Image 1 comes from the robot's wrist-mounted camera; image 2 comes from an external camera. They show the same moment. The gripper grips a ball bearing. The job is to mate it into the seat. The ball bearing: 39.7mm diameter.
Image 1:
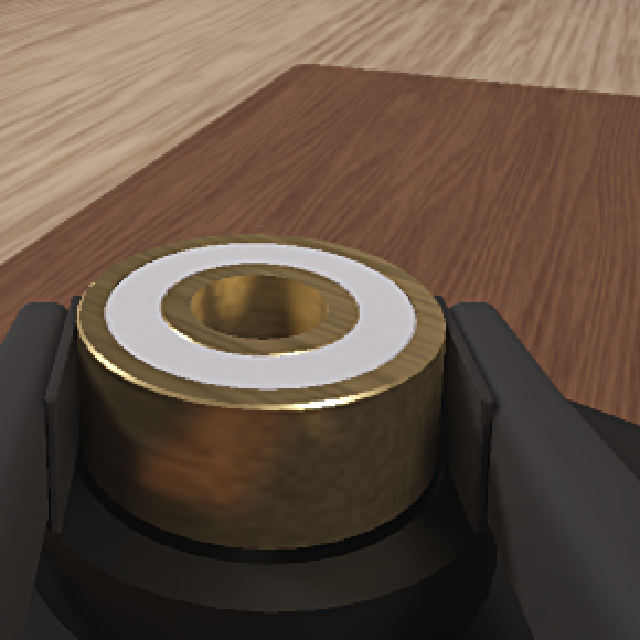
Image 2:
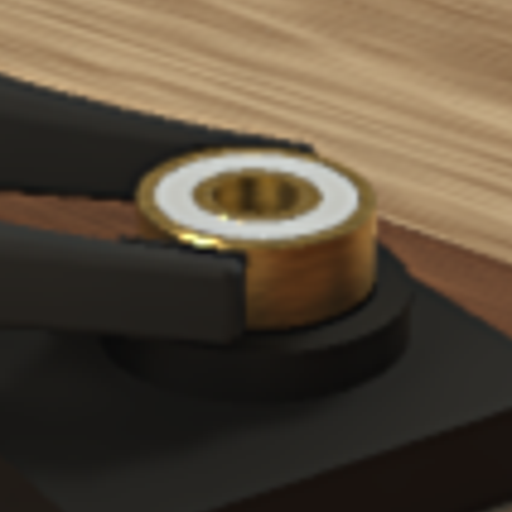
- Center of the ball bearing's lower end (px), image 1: (257, 426)
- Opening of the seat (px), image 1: (257, 434)
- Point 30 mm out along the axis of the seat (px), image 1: (261, 180)
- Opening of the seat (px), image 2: (255, 279)
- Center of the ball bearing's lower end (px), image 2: (255, 273)
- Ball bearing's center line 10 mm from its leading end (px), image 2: (256, 220)
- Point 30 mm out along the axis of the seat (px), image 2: (258, 116)
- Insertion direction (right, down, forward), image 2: [-0.05, 0.90, 0.43]
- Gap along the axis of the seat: 1.0 mm
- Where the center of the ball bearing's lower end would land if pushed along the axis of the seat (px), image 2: (255, 279)
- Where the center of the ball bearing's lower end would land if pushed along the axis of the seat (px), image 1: (257, 434)
